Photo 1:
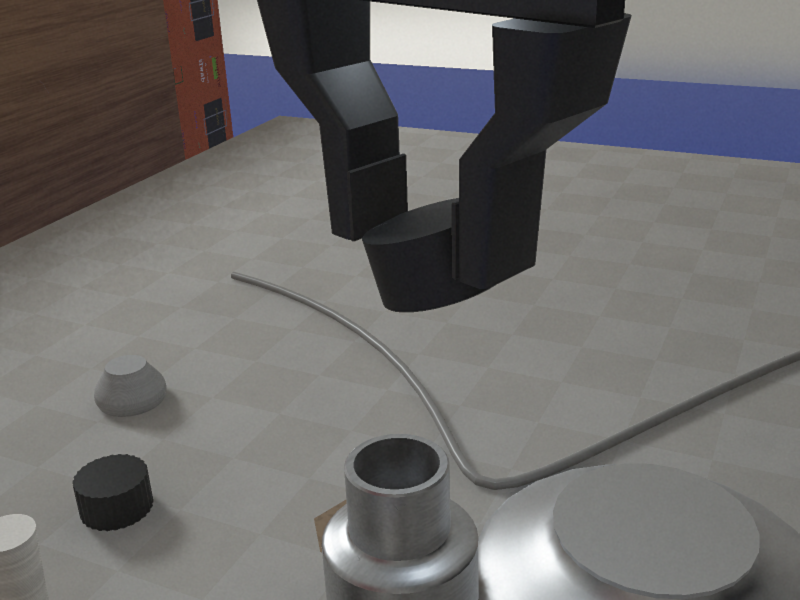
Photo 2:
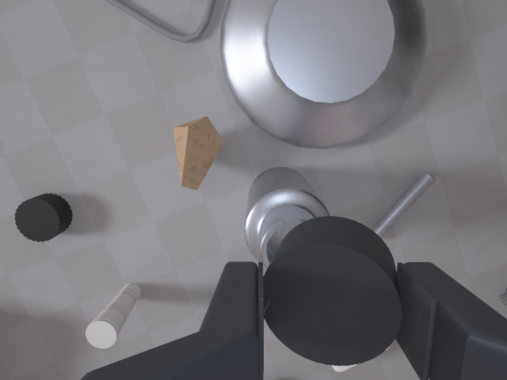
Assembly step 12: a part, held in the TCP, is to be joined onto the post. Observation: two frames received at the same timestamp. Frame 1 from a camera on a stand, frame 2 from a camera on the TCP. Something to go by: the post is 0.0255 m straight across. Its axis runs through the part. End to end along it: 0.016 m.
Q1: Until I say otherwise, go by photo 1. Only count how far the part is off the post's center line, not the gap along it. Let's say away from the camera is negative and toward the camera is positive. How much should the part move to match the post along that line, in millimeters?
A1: +5 mm
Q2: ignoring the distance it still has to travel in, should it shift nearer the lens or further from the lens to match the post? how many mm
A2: nearer the lens, 5 mm
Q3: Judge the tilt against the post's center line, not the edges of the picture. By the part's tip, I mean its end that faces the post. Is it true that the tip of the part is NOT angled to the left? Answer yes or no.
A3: yes
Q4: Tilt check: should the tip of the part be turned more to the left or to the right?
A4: left
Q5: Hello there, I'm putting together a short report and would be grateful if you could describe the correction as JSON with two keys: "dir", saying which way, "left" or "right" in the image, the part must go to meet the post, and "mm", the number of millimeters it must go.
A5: {"dir": "left", "mm": 13}
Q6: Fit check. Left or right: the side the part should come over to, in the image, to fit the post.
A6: Left
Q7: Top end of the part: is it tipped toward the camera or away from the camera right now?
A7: away
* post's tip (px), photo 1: (396, 462)
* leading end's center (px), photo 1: (446, 285)
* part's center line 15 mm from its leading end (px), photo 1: (427, 223)
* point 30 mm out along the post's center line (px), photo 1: (392, 353)
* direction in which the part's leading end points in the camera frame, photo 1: [0.29, 0.91, 0.29]
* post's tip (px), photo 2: (293, 250)
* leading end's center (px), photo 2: (333, 270)
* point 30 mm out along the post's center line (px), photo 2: (303, 288)
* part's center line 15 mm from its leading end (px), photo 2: (326, 305)
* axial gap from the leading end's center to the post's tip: 44 mm
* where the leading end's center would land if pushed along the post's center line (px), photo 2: (308, 219)
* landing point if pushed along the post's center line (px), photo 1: (448, 449)
